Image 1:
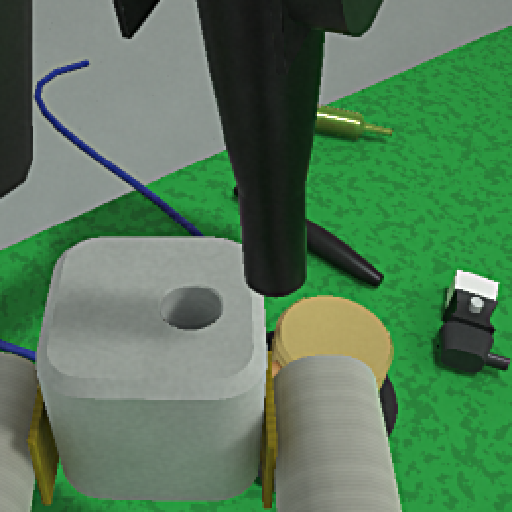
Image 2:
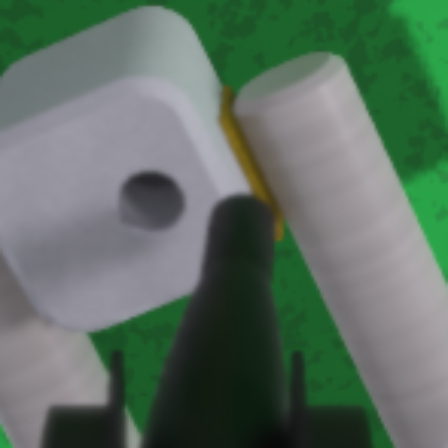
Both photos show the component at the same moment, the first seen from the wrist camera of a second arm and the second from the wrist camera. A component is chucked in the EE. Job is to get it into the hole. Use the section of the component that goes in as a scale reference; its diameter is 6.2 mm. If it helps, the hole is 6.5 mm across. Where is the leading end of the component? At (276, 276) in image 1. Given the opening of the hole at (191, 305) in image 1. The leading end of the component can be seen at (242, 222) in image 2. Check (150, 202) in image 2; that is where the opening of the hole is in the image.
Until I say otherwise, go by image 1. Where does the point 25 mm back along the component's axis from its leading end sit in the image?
(264, 51)

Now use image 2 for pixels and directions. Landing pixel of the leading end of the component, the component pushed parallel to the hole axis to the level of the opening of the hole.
(241, 189)

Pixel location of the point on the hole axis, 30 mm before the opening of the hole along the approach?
(133, 384)

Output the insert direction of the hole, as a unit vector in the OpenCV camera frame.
[-0.01, -0.31, 0.95]

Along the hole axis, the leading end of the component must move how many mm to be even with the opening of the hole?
6.7 mm

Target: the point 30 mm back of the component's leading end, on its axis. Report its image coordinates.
(218, 427)

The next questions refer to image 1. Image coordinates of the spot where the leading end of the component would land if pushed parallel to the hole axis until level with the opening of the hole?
(272, 322)

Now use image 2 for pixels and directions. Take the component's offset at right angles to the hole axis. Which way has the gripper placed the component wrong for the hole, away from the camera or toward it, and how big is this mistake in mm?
Toward the camera, 1.7 mm.

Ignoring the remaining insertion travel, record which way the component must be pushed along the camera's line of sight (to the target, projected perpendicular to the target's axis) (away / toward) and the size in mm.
Away, 1.7 mm

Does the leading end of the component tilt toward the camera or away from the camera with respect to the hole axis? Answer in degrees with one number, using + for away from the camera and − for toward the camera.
-1

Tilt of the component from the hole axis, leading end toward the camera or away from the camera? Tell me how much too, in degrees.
Toward, 1 degree

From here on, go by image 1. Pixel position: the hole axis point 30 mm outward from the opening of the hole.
(184, 56)

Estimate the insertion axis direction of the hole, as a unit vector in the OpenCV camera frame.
[0.00, 0.78, 0.63]
